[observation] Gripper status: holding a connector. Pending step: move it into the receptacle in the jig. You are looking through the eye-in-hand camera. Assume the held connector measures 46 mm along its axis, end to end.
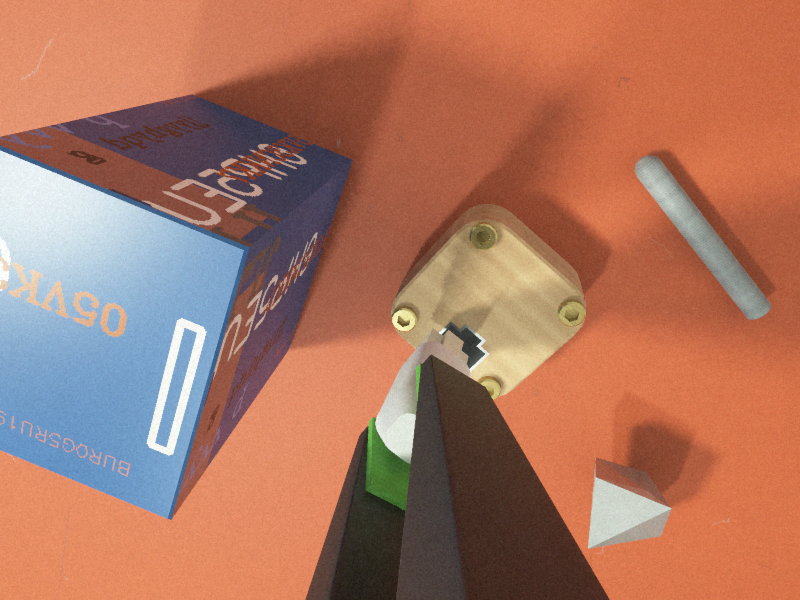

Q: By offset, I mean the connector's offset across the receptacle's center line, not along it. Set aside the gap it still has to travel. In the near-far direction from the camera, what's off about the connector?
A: It's too near the camera.

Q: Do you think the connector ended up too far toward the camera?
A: Yes

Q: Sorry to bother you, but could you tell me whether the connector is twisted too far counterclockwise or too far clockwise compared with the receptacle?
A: Counterclockwise

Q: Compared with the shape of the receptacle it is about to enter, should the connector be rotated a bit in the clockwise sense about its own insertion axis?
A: Yes

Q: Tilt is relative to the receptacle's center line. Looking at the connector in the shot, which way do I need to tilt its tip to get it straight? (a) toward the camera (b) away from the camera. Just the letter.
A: a

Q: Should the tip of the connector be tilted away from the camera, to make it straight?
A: No

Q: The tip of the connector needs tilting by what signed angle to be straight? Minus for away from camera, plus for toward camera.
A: +5°

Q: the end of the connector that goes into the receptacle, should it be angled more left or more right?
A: left

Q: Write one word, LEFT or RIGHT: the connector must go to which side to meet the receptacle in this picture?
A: RIGHT

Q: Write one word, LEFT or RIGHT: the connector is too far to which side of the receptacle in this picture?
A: LEFT

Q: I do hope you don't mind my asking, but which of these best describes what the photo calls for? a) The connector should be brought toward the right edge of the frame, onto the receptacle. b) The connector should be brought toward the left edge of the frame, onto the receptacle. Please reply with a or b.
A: a
